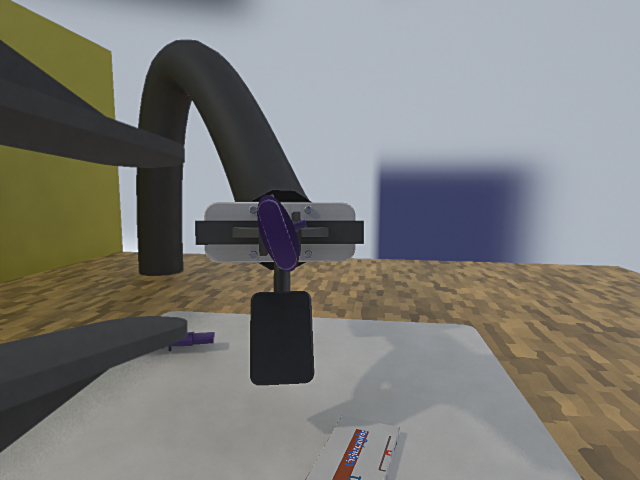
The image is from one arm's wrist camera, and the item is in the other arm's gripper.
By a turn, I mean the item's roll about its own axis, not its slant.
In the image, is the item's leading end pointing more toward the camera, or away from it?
toward
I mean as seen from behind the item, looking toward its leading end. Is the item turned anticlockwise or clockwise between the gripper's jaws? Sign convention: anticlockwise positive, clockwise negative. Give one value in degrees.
-19
